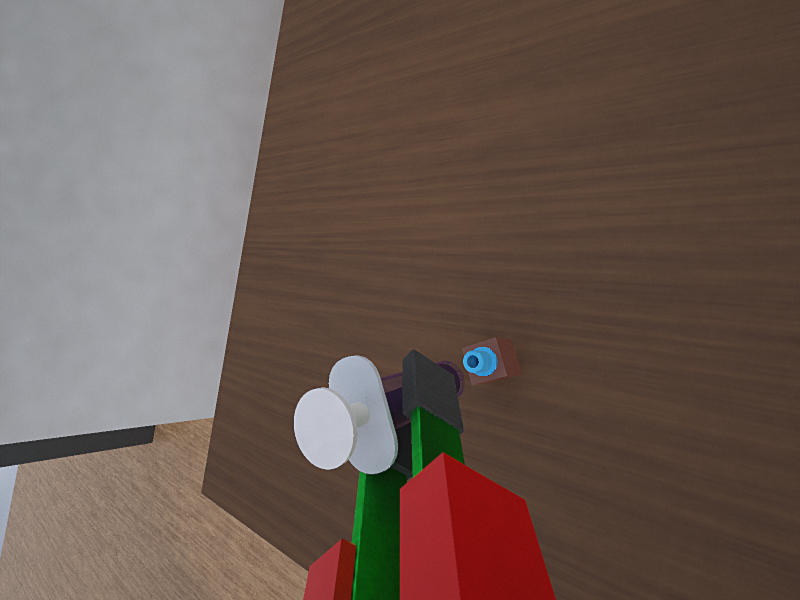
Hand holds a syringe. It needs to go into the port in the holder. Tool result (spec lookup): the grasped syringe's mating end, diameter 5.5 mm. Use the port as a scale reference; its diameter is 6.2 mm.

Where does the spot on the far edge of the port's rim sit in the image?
[466, 361]
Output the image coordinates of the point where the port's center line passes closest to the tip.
[448, 361]
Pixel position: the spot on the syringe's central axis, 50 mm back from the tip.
[396, 399]
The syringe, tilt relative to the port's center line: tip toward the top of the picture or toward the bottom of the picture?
Up
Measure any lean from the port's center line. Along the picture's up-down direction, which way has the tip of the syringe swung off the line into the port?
Upward
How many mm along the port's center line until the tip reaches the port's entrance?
26 mm
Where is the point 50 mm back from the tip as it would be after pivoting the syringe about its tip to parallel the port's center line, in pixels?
[389, 381]
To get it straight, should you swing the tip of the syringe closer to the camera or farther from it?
closer
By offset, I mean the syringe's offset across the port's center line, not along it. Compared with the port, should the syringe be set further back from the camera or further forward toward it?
Further back
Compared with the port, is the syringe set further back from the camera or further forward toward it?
Further forward
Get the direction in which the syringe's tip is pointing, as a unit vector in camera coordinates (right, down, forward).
[0.52, 0.02, 0.85]
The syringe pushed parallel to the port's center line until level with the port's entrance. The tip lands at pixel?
[483, 373]
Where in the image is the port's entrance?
[472, 361]
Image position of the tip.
[459, 375]
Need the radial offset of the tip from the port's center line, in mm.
8 mm
